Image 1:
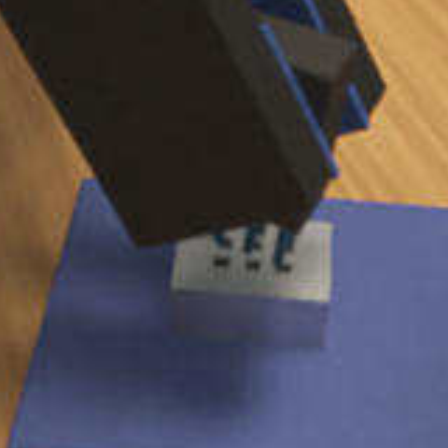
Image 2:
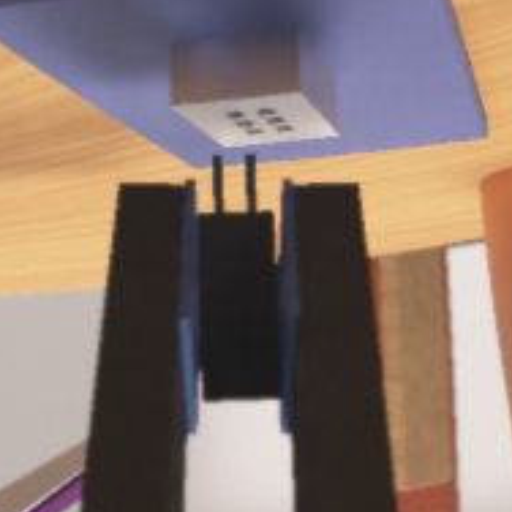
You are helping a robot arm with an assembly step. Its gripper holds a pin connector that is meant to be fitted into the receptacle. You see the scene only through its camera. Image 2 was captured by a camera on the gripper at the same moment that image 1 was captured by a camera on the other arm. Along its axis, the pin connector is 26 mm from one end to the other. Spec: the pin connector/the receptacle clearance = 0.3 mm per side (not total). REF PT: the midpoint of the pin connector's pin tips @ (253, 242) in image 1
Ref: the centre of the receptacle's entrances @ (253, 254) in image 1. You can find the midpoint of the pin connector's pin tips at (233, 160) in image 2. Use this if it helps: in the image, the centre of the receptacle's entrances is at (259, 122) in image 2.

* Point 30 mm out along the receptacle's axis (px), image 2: (263, 398)
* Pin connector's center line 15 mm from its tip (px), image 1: (274, 131)
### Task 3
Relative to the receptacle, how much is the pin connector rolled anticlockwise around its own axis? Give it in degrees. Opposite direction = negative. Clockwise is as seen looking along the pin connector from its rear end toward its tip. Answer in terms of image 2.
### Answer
-18
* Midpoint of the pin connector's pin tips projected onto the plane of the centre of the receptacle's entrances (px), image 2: (233, 124)
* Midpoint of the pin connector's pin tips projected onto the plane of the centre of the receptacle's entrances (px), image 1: (251, 271)
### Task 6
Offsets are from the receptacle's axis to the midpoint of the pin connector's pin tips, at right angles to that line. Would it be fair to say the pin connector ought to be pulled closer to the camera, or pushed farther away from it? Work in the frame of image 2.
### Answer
pulled
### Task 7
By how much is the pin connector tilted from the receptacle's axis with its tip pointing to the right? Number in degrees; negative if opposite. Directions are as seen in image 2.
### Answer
-1
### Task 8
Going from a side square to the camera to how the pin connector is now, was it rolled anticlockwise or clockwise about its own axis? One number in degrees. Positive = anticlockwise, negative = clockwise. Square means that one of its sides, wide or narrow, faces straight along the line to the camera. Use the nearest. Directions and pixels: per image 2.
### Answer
0
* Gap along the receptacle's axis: 4.1 mm
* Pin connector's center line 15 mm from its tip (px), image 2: (238, 298)
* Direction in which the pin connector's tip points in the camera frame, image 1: [-0.13, 0.79, 0.60]
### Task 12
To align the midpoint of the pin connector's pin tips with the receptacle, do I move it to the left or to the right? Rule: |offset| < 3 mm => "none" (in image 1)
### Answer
none
